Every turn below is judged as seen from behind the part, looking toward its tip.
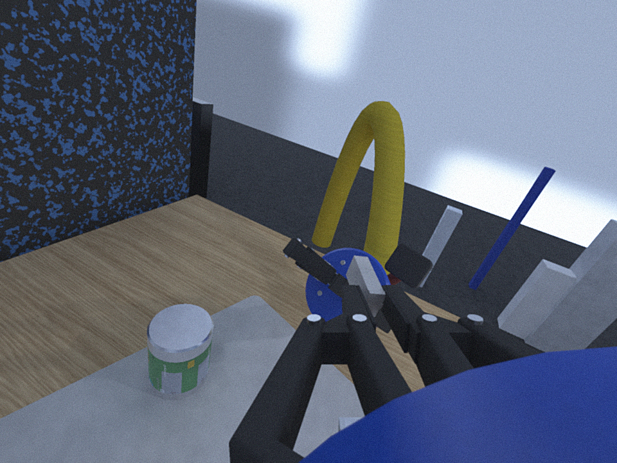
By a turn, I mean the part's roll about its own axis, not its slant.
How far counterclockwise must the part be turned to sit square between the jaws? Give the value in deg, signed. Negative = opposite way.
14
